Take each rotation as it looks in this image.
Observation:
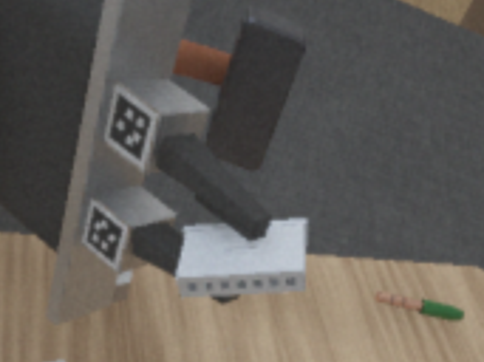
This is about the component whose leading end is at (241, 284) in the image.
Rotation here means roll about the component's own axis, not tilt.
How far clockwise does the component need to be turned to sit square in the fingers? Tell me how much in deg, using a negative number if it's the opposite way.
+26
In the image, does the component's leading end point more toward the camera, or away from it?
toward
